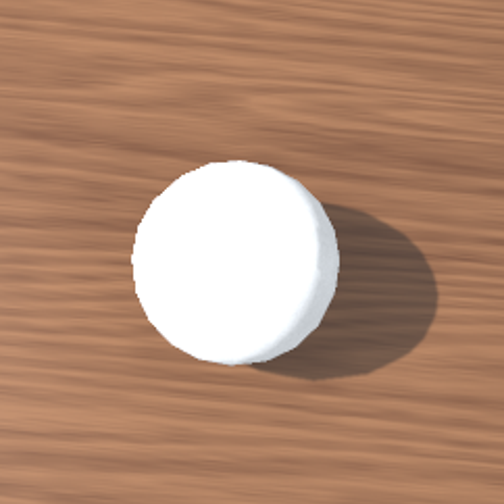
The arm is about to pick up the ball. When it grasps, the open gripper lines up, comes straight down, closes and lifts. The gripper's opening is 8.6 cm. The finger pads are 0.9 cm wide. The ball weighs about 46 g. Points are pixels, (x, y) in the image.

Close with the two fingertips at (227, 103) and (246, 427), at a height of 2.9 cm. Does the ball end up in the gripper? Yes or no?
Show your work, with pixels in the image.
Way in: clear.
The fingers overlap it by 2.3 cm from their tips.
Width at the pads: 5.2 cm
Once gripped, the pads press on it about 10° from head-on.
Weight: about 46 g
Center of mass: (233, 263), 0.1 cm horizontally from the middle of where it's gripped
The pads can hold that.
Answer: Yes
